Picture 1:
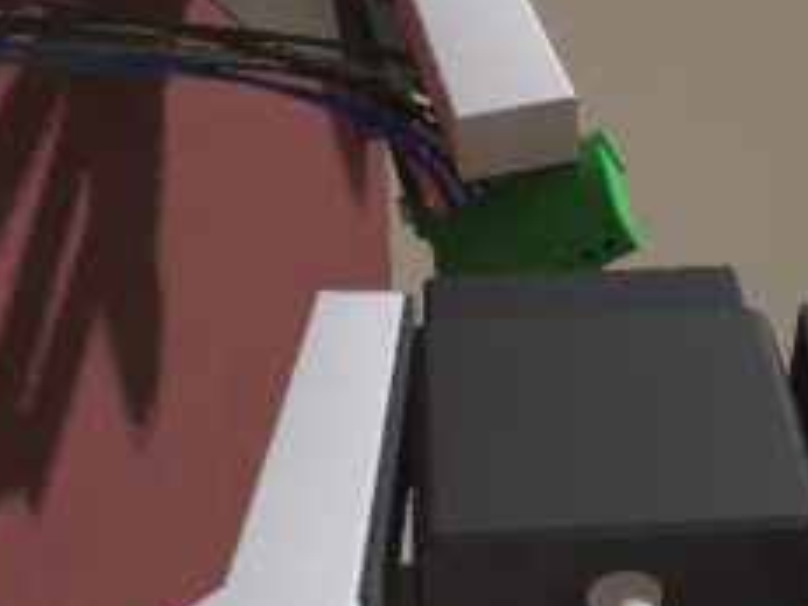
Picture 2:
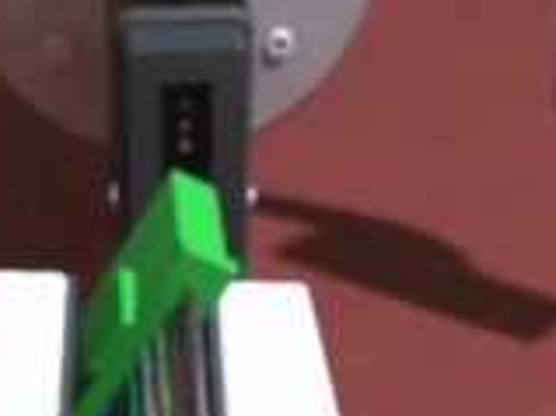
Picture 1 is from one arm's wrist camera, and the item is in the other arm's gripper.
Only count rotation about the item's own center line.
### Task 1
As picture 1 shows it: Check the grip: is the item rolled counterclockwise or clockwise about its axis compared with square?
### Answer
counterclockwise
